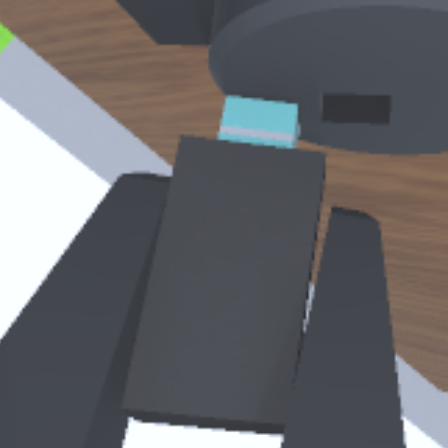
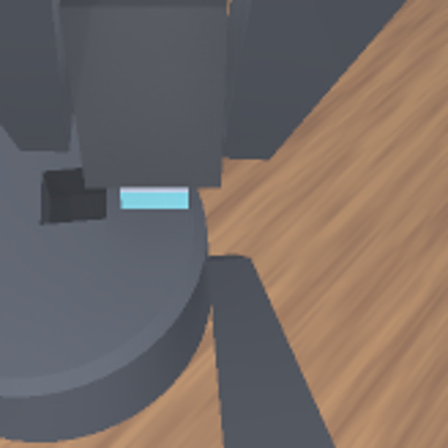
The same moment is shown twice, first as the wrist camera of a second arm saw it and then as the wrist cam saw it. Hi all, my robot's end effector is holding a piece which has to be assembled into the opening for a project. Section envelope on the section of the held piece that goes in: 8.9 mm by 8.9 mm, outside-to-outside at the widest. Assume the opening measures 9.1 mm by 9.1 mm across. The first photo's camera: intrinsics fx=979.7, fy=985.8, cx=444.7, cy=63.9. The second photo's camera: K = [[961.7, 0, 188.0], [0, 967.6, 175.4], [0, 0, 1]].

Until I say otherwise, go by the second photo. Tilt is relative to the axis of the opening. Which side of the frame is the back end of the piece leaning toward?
Right

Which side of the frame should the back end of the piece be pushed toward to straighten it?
Left

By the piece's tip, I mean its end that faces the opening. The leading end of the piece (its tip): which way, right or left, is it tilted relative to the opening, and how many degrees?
Left, 4°

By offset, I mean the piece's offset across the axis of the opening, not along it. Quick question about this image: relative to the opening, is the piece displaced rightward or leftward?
It's displaced rightward.
